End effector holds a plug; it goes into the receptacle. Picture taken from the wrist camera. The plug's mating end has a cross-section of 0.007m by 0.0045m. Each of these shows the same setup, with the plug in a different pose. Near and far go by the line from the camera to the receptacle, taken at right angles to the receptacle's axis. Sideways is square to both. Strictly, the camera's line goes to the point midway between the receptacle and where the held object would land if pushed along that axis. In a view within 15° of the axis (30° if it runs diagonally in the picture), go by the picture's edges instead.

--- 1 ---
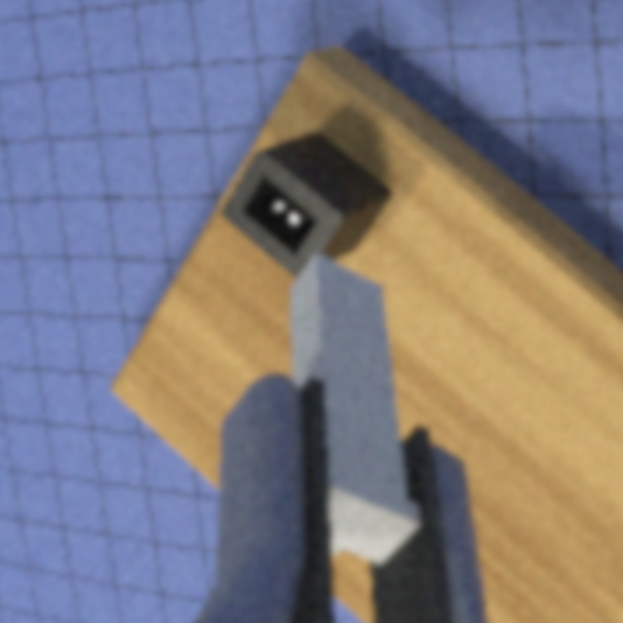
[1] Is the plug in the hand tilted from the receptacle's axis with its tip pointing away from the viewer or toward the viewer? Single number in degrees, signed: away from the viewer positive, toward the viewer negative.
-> +15
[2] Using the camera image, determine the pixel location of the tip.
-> (336, 284)
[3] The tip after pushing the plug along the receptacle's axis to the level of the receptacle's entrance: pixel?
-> (383, 257)

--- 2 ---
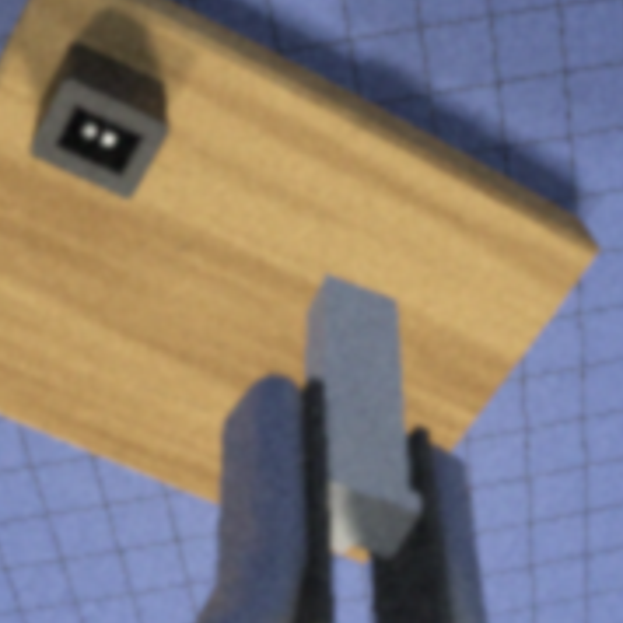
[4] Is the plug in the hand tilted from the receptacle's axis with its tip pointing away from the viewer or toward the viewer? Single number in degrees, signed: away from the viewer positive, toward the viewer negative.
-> -2
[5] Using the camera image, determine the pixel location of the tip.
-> (351, 304)
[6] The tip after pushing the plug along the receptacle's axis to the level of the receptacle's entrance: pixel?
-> (331, 235)

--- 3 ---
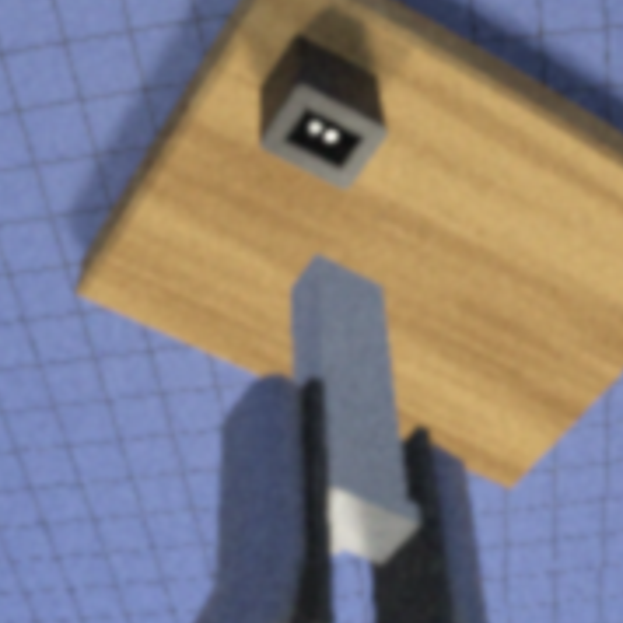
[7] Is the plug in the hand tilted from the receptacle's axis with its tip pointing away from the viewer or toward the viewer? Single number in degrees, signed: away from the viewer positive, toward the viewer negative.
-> 0
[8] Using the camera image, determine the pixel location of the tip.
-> (336, 284)
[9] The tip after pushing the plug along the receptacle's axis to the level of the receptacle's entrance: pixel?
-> (323, 139)

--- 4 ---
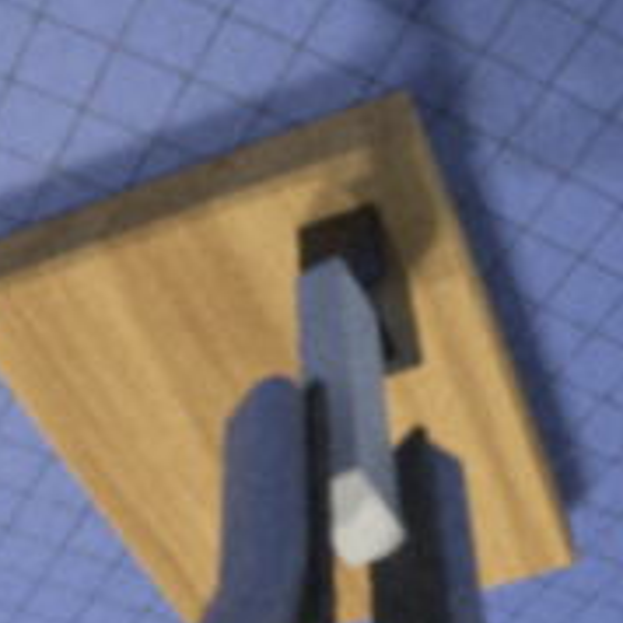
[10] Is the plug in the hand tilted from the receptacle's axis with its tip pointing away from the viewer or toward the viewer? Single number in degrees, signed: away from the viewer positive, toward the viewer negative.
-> +5
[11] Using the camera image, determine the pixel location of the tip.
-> (335, 294)
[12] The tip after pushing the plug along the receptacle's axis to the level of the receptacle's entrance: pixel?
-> (334, 288)

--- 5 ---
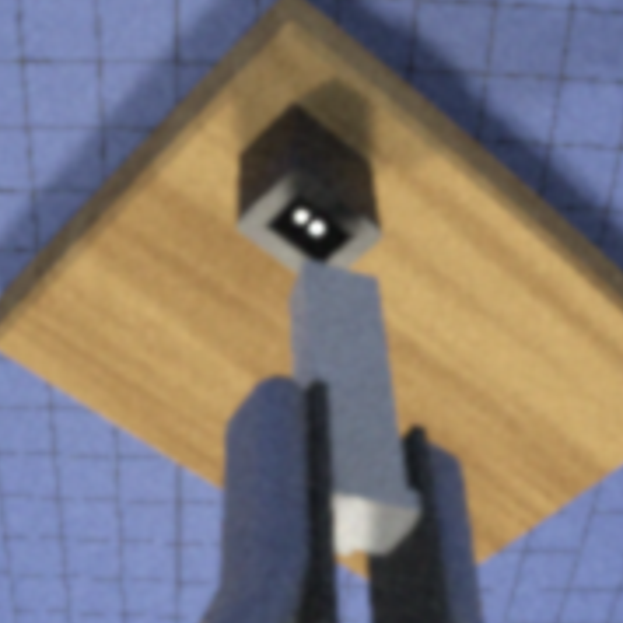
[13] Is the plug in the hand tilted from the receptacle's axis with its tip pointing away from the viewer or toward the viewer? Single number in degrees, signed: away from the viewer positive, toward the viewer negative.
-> 0
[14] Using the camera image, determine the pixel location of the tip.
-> (333, 285)
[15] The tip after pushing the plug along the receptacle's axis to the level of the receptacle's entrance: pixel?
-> (330, 247)

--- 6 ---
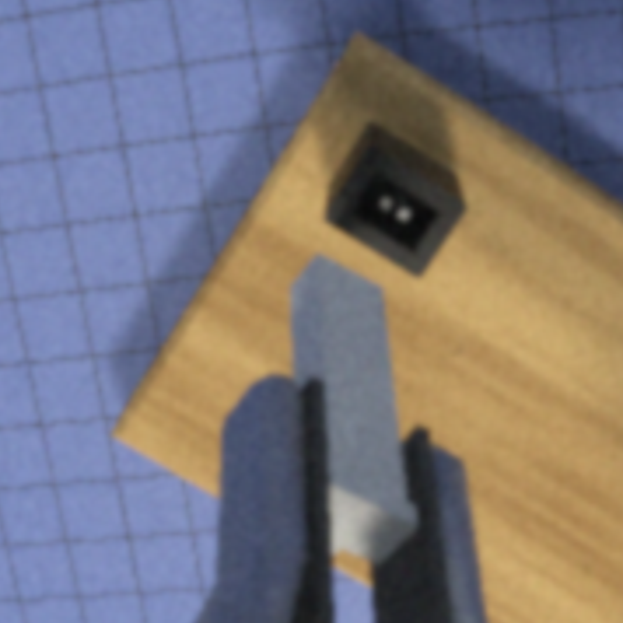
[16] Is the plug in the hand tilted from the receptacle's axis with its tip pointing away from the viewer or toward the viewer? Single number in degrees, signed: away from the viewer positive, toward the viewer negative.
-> -19
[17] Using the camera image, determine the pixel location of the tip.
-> (336, 284)
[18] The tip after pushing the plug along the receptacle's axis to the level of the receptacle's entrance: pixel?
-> (338, 260)

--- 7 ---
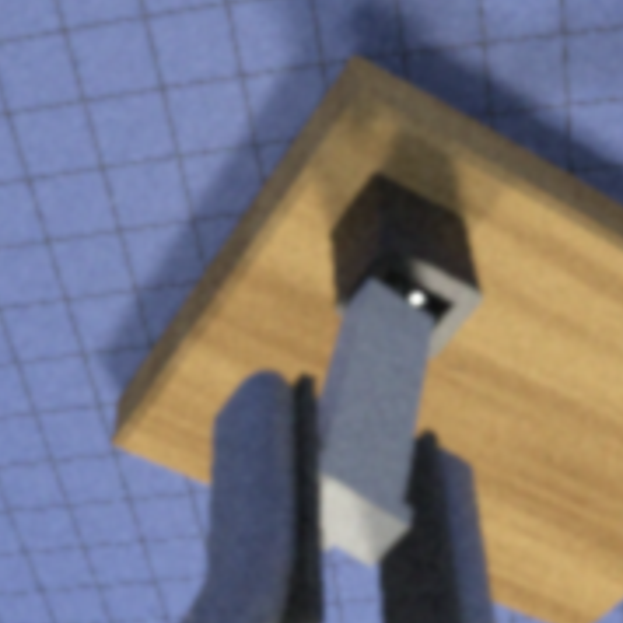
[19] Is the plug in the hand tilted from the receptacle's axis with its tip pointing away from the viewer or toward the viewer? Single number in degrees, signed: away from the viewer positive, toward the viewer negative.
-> +9
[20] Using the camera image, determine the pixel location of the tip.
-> (389, 314)
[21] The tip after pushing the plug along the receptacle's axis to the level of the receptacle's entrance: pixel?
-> (388, 308)

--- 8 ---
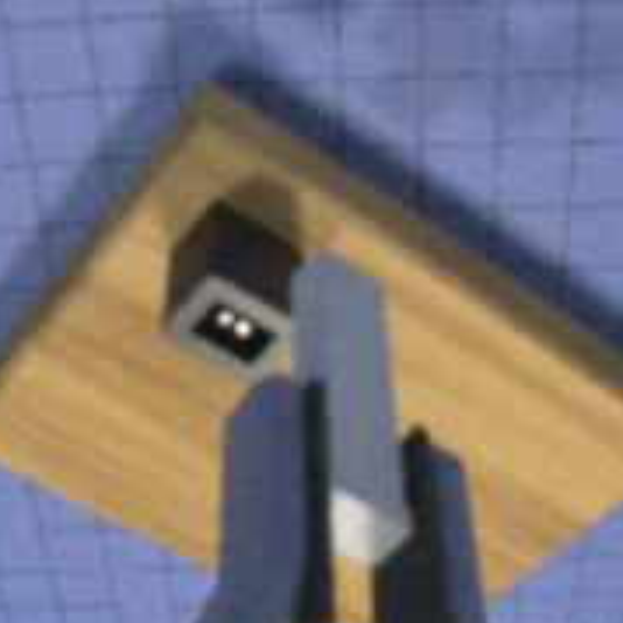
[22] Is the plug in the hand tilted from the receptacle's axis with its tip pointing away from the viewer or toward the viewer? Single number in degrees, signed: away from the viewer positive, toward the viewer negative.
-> -1
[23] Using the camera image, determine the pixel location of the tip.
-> (337, 279)
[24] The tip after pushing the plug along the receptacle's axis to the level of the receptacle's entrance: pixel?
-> (337, 277)
